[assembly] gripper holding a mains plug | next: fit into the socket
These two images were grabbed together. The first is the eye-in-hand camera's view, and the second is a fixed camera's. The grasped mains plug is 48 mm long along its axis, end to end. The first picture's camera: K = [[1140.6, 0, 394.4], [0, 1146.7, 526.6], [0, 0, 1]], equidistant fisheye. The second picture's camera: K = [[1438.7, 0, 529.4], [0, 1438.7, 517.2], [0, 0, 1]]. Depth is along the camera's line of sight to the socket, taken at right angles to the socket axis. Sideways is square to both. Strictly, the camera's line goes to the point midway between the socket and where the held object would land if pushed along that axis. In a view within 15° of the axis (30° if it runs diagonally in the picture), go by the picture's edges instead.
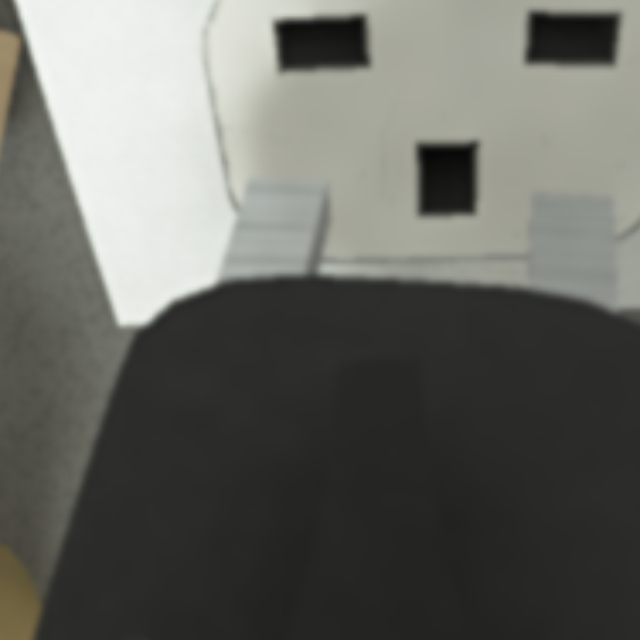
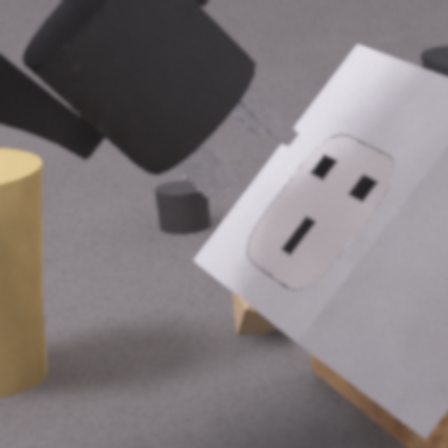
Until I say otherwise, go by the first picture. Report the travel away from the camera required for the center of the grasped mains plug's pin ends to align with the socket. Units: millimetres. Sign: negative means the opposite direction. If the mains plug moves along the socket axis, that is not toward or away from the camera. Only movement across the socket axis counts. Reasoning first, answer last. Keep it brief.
The first picture: tip at [430, 288], socket at [447, 121]
The second picture: tip at [247, 165], socket at [317, 209]
Let g be the gap along the axis, d the offset away from the first picture's camera, and s the offset to the right in the first picture
s ≈ -2.3 mm
In the first picture it looks 13.9 mm out along the axis: 0.64 g + 0.77 d + 0.01 s = 13.9
In the second picture it looks 17.9 mm out along the axis: 0.89 g - 0.05 d - 0.45 s = 17.9
Solving: g = 19.1 mm, d = 2.2 mm
=> -2.2
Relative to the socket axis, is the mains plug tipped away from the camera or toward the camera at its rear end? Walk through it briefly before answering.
Tip at [430, 288]
10 mm back along its center line: [419, 377]
If it were straight, that would be at [434, 383]
The difference has a component of 6.1 px toward the camera
At about 7.82 px/mm, that's 6.1 / 7.82 = 0.8 mm
Its rear end leans asin(0.8 / 10) = 5° that way, so its tip points away from the camera
=> toward
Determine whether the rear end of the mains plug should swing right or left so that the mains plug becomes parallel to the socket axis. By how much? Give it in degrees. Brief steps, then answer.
Tip at [430, 288]
10 mm back along its center line: [419, 377]
If it were straight, that would be at [434, 383]
The difference has a component of 15.0 px left
At about 12.77 px/mm, that's 15.0 / 12.77 = 1.2 mm
Its rear end leans asin(1.2 / 10) = 7° that way, so its tip points right
=> right, 7°
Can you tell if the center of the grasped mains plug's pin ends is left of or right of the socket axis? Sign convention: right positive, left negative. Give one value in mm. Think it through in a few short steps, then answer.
Tip at [430, 288], socket at [447, 121]
Gap along the axis ≈ 19.1 mm
Pushed straight in, it lands at [424, 141]
Its miss has a component of 24.3 px left
Scale that way ≈ 10.65 px/mm
Offset = 24.3 / 10.65 = 2.3 mm
=> -2.3
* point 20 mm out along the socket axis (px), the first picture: [457, 277]
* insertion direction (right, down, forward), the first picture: [-0.01, -0.86, 0.50]
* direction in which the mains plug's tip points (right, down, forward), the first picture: [0.11, -0.82, 0.56]
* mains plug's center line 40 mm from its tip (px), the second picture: [109, 32]
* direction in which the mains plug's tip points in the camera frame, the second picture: [0.62, 0.56, 0.55]
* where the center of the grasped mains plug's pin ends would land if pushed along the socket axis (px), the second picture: [308, 215]
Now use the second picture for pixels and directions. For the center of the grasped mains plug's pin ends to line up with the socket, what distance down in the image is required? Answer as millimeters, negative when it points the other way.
-2.5
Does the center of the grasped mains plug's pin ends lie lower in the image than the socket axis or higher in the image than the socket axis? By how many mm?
lower, 2.5 mm
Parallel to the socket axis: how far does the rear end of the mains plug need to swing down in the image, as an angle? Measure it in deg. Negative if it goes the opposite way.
4
